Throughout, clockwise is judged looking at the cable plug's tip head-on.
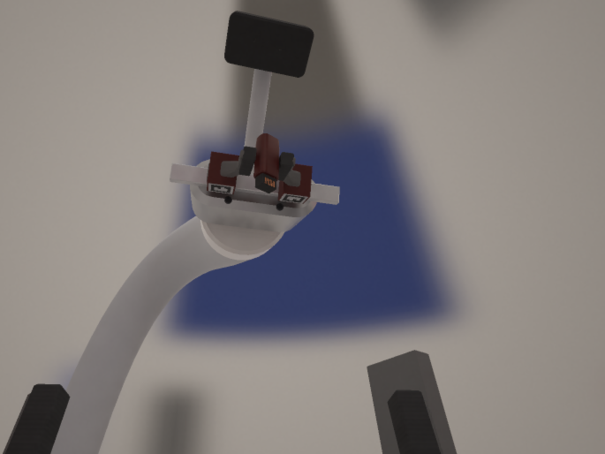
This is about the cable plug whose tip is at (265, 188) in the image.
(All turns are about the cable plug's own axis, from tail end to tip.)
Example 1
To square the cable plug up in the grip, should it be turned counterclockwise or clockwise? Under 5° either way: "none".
counterclockwise

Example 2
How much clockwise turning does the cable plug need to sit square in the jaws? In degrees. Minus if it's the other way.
-28.3
